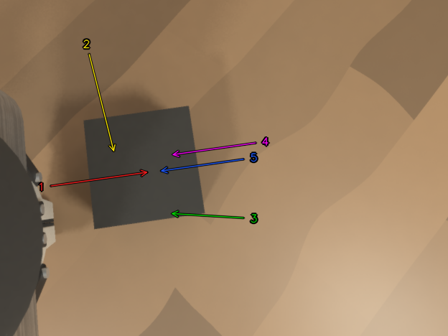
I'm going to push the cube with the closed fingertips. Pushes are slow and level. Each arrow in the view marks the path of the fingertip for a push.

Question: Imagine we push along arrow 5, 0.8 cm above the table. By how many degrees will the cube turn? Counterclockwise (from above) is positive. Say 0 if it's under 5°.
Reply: 0
